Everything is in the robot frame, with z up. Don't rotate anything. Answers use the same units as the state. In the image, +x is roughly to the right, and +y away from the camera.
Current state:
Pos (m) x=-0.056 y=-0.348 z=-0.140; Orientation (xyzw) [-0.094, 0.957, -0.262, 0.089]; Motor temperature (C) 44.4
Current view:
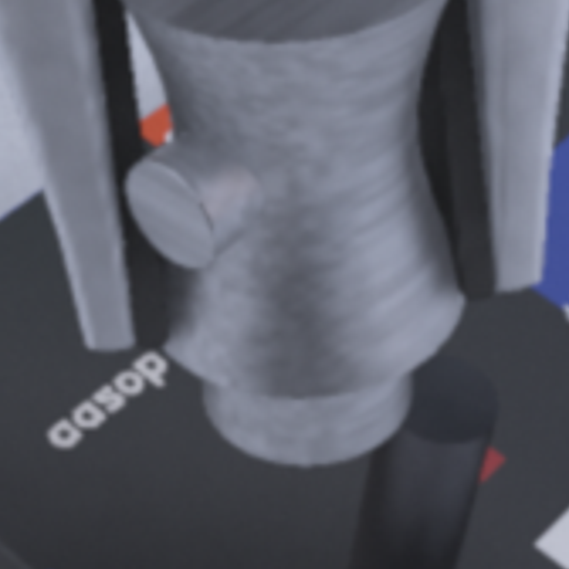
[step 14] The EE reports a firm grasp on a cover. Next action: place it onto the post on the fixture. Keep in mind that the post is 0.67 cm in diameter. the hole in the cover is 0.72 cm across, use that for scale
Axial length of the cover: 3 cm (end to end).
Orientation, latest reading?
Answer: [-0.094, 0.957, -0.262, 0.089]

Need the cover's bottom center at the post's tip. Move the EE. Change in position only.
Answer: x=0.008 y=0.004 z=-0.004

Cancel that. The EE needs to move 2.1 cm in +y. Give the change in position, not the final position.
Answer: x=0.000 y=0.021 z=0.000
